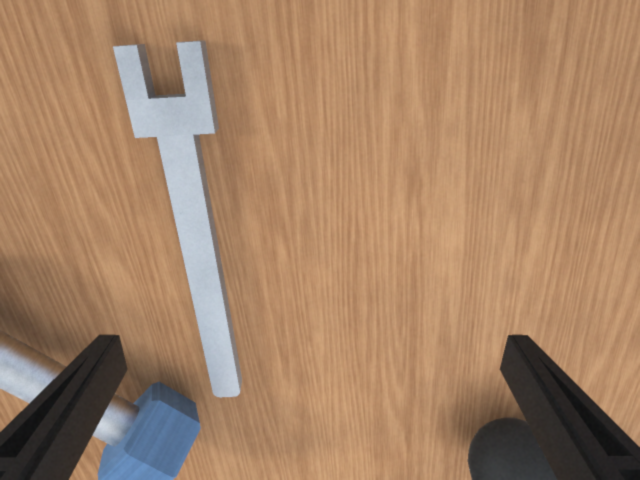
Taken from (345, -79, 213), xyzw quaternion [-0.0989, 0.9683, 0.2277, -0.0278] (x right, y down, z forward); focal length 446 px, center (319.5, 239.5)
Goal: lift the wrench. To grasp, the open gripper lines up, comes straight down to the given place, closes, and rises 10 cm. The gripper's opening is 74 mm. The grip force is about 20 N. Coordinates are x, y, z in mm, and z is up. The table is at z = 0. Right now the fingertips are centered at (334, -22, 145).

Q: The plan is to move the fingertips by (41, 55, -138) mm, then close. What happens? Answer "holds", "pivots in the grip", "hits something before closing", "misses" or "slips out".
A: holds
